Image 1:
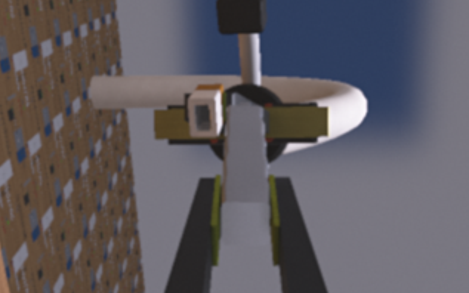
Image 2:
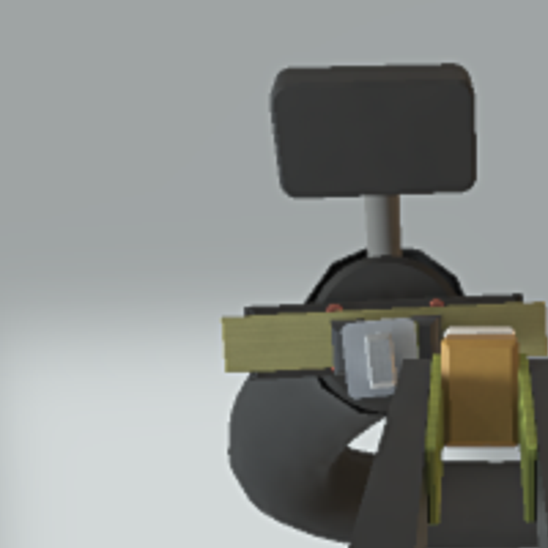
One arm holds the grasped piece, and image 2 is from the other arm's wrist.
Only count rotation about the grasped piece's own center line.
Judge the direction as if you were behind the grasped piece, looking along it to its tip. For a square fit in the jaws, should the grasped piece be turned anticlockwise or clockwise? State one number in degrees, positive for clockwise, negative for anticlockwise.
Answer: -2.5
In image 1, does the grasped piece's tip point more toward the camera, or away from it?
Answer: away
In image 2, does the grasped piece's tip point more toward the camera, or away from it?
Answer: toward
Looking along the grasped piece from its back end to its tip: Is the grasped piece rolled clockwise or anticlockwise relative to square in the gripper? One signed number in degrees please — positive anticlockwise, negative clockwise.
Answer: -2.5
